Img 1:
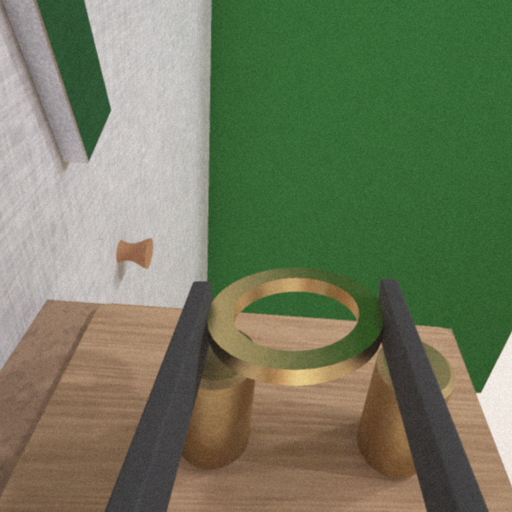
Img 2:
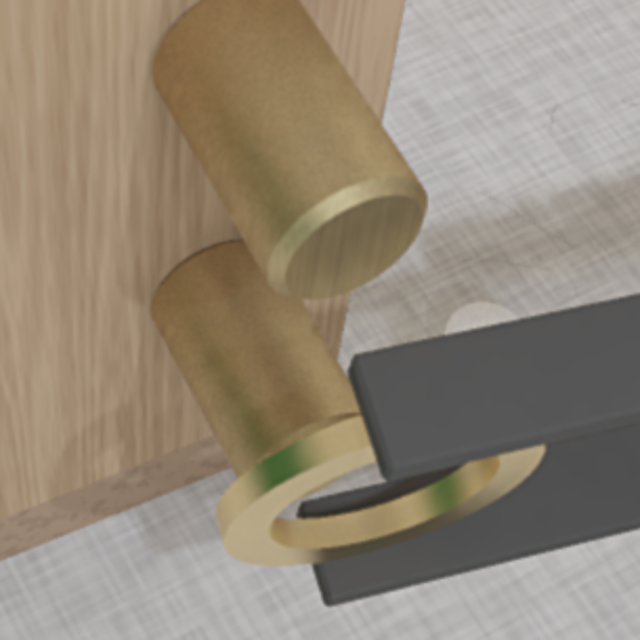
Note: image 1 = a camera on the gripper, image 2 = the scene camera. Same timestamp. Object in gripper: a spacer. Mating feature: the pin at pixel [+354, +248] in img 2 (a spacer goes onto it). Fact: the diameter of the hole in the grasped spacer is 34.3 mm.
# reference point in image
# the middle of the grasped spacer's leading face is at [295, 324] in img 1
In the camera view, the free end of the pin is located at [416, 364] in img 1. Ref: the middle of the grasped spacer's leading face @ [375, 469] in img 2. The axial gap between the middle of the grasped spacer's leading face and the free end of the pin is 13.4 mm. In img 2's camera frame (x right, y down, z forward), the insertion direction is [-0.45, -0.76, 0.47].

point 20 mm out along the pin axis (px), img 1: [432, 314]
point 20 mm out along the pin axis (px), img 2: [430, 371]
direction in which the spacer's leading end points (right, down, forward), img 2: [-0.28, -0.87, 0.42]
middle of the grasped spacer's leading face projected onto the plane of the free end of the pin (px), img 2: [332, 395]
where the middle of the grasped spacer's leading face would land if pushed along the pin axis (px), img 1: [290, 358]
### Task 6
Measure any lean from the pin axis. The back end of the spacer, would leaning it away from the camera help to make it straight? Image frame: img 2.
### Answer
No
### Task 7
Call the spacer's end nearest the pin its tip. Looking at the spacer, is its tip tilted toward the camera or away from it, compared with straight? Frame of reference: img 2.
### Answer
toward
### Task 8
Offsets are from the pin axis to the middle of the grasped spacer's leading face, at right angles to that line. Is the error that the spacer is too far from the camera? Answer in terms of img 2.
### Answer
Yes
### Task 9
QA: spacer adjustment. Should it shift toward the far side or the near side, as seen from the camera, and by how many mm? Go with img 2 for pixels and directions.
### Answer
Near side, 35.1 mm
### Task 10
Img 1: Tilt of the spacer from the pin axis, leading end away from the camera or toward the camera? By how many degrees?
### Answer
7.5° toward
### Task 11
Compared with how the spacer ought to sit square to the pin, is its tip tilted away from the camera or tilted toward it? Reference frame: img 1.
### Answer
Toward it
